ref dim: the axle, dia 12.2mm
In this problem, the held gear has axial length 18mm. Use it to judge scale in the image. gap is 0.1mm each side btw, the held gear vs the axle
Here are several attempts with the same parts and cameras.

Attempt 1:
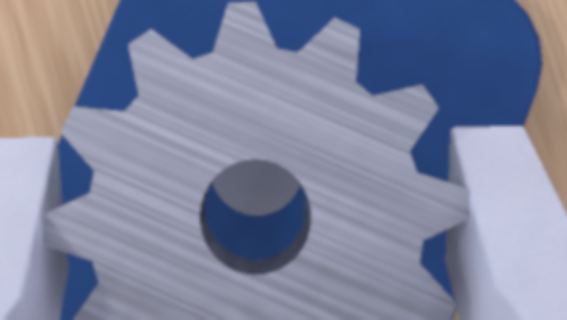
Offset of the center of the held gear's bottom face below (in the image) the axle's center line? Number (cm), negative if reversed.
0.45

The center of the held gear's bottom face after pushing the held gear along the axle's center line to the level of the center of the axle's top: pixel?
[256, 202]

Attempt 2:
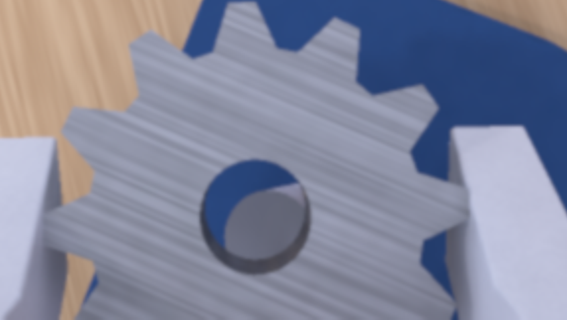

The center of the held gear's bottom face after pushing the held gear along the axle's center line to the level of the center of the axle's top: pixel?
[271, 203]

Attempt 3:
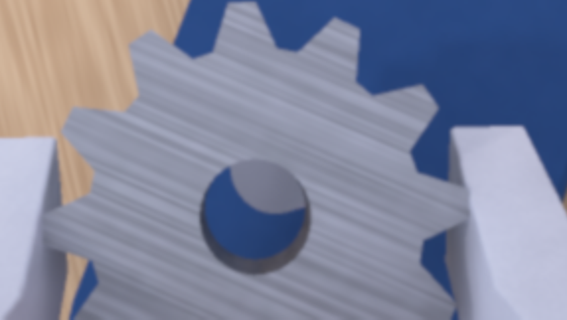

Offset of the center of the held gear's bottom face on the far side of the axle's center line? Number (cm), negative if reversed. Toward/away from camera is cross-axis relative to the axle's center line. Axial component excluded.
-0.01

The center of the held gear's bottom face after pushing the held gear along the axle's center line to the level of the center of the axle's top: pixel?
[281, 200]

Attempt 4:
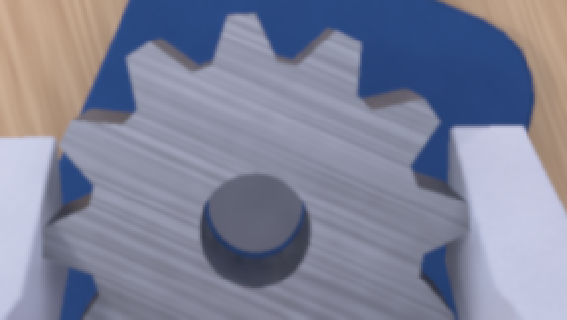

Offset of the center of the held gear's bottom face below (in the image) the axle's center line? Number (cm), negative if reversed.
-0.01

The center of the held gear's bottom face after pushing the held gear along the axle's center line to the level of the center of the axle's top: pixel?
[255, 202]
